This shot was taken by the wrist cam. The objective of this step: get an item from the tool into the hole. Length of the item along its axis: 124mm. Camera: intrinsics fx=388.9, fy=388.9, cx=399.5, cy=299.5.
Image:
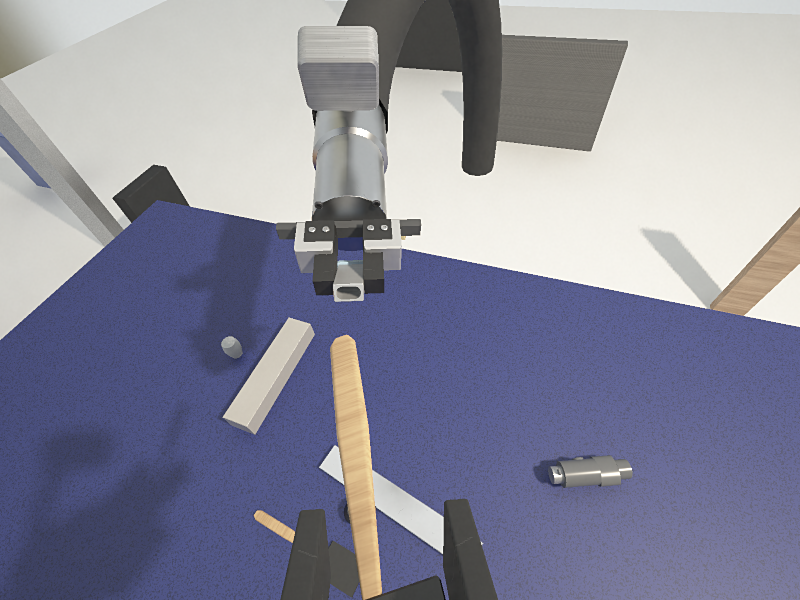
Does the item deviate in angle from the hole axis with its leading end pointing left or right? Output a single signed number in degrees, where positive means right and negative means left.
-9.6
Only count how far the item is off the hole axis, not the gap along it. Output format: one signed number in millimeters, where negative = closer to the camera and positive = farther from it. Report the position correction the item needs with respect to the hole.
5.6
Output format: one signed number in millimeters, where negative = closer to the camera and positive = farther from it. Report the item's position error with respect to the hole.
-5.6
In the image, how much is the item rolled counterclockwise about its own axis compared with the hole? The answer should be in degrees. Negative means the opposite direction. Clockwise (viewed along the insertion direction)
17.0
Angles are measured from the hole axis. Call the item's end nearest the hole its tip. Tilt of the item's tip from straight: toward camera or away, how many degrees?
Toward, 11.8°
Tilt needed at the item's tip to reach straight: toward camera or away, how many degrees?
Away, 11.8°
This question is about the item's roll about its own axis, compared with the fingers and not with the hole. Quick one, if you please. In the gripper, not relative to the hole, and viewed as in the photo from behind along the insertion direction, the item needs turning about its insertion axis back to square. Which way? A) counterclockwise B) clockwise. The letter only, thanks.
B
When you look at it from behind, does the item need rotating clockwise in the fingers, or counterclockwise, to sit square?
clockwise
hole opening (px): [348, 292]
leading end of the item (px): [341, 338]
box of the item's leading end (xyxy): [334, 334, 349, 342]
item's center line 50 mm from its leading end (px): [355, 454]
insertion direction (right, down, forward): [-0.07, -0.38, 0.92]
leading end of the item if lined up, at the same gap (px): [340, 351]
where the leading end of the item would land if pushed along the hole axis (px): [349, 283]
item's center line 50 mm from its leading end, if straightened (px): [329, 426]
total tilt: 15.2°
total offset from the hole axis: 5.6 mm
